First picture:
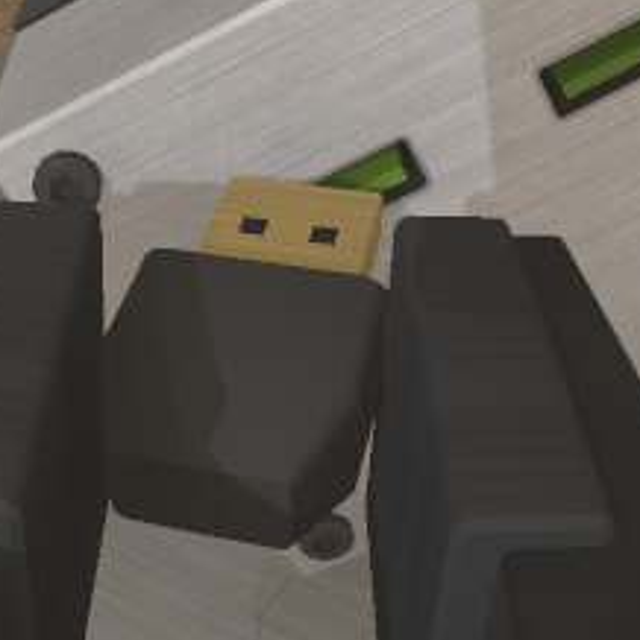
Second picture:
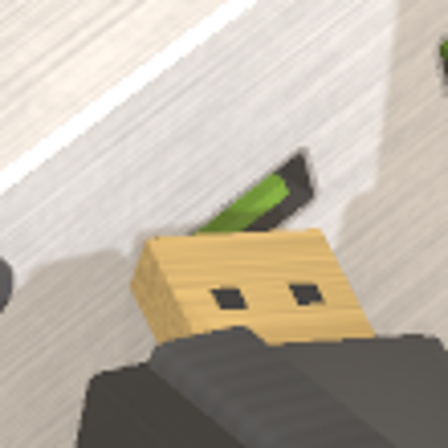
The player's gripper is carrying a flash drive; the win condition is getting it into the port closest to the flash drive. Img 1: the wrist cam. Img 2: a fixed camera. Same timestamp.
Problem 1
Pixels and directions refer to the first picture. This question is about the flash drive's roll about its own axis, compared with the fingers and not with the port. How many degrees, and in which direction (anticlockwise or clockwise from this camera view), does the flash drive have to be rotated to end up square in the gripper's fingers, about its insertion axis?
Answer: 4.8°, clockwise

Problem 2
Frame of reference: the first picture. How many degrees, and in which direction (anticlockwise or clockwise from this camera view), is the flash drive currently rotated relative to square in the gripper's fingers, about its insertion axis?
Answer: 4.8°, anticlockwise

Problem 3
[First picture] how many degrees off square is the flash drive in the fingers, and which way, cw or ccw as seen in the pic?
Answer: 4.8° ccw

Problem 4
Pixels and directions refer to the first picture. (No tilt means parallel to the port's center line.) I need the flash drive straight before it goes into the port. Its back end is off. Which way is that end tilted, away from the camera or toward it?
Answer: Away from the camera.

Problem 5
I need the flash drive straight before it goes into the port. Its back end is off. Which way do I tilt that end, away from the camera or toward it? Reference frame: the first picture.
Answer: Toward the camera.

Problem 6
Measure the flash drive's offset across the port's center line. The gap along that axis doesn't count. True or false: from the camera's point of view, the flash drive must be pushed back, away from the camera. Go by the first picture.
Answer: True

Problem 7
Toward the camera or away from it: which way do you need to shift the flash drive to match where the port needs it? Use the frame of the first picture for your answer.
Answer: Away

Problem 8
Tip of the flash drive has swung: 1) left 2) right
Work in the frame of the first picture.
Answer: 2

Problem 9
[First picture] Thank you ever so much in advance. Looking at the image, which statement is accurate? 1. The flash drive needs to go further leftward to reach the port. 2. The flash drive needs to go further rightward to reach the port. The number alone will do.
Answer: 2

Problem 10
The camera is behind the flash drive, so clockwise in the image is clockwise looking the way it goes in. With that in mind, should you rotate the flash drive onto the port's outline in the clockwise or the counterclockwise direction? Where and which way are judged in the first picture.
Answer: Rotate it in the counterclockwise direction.
